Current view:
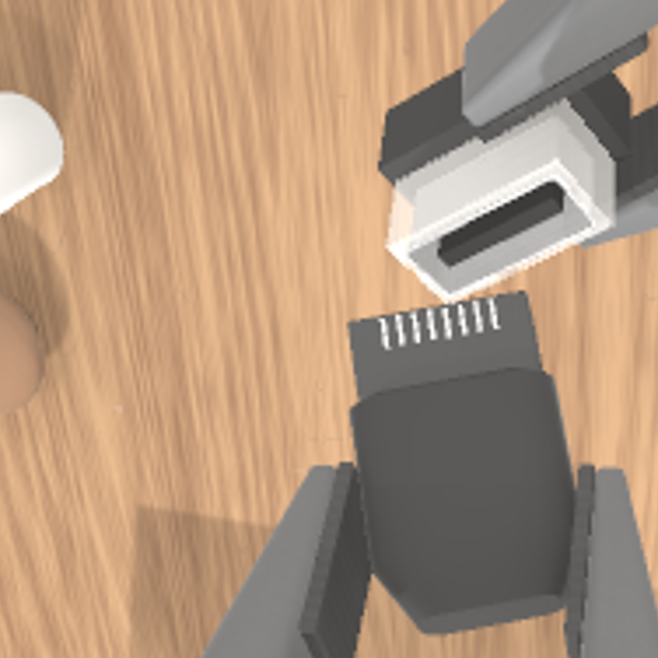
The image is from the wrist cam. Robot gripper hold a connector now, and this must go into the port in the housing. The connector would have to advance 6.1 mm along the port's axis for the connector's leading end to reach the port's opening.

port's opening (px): [499, 239]
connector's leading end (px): [442, 319]
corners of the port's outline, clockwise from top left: [405, 253], [554, 177], [594, 224], [449, 295]
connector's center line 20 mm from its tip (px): [470, 490]
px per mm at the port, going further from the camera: 7.0
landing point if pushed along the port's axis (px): [446, 278]
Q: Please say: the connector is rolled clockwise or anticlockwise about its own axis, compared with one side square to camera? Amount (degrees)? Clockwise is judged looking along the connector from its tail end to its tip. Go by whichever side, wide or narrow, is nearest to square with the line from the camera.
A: 6 deg anticlockwise
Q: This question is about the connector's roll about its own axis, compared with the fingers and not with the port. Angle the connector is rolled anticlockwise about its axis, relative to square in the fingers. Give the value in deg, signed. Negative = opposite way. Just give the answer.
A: -1
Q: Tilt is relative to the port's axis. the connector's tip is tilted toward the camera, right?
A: yes
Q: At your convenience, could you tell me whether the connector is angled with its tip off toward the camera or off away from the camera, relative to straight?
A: Toward
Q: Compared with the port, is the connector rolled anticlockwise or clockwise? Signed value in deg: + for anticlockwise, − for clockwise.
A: -28
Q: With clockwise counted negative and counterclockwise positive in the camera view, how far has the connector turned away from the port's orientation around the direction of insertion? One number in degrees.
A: -28°
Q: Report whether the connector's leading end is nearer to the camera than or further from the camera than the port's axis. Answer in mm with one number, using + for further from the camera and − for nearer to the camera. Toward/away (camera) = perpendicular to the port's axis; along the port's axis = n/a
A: +6.8
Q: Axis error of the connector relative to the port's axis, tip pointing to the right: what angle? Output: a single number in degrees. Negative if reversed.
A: -13
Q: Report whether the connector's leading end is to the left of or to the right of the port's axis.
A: left
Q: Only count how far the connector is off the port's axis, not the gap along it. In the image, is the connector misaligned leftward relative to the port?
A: Yes
